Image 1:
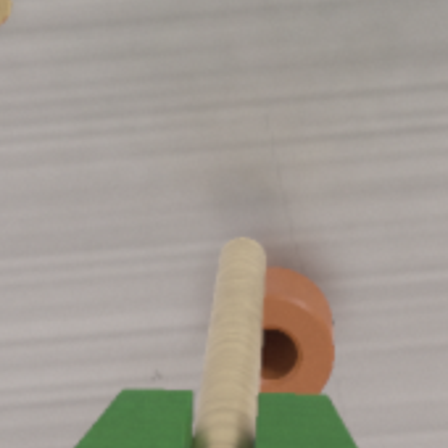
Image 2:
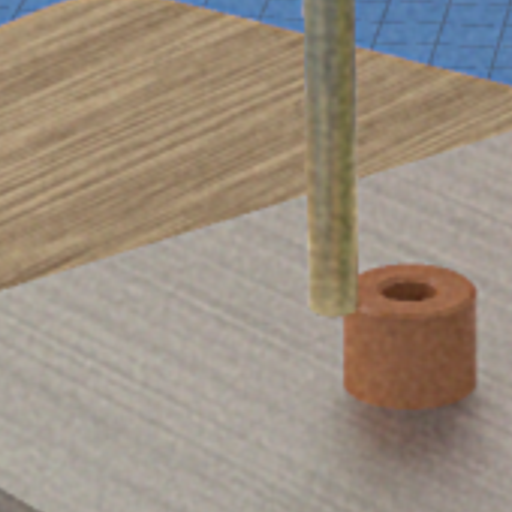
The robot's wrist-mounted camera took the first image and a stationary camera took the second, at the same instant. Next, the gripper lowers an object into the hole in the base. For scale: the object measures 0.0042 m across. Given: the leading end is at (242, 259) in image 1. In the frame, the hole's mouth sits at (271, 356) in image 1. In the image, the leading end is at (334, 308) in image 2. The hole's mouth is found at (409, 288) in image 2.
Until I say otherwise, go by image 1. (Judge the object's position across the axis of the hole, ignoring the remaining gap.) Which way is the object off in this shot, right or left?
It's off to the left.

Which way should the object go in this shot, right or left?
It should go right.

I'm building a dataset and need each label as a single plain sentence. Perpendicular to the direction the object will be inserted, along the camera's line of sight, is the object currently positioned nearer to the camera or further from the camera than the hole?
It is positioned nearer to the camera.

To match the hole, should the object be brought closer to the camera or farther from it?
Farther

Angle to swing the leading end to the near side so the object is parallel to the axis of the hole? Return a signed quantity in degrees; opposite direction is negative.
0

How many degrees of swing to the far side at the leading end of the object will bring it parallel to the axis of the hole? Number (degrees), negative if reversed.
0
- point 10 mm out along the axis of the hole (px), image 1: (269, 395)
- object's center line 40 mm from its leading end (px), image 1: (225, 426)
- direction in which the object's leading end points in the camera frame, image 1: [0.00, -0.14, 0.99]
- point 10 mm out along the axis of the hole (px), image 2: (408, 178)
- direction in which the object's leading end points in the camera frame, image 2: [-0.01, 0.91, 0.40]
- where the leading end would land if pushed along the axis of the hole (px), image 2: (334, 323)
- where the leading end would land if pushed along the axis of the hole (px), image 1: (243, 255)
